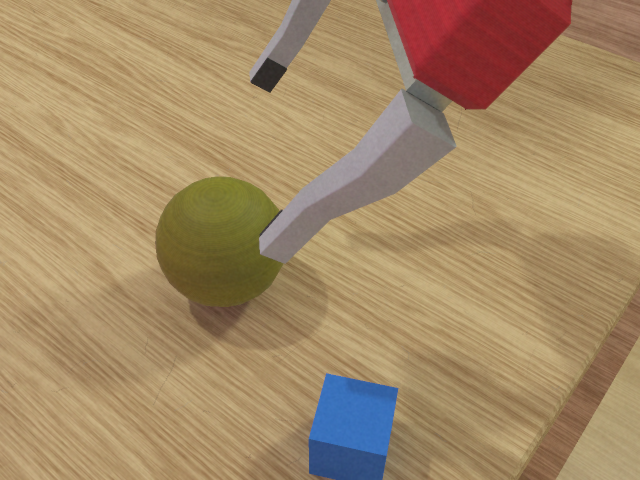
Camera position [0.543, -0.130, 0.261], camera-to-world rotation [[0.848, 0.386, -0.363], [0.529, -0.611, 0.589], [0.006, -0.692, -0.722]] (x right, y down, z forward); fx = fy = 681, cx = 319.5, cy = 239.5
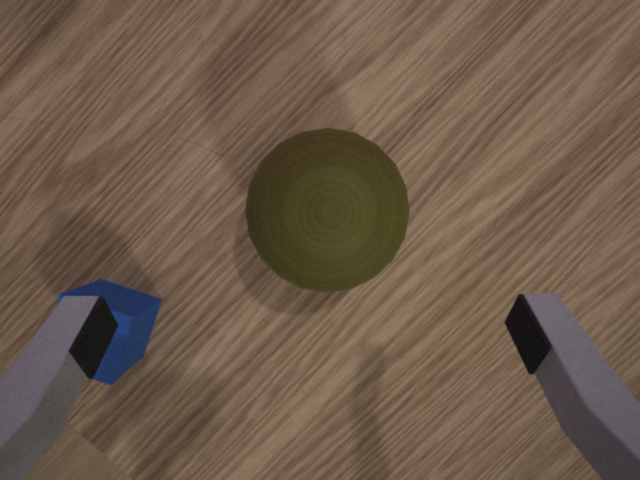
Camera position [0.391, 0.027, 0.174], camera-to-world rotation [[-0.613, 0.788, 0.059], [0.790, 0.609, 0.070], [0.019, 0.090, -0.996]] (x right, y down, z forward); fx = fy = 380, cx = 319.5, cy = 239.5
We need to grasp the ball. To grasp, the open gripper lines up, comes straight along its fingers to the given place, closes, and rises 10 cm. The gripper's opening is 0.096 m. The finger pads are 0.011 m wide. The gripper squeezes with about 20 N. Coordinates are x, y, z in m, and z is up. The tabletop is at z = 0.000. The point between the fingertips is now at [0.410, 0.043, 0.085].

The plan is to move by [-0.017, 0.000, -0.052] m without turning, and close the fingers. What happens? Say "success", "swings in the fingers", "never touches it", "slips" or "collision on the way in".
success
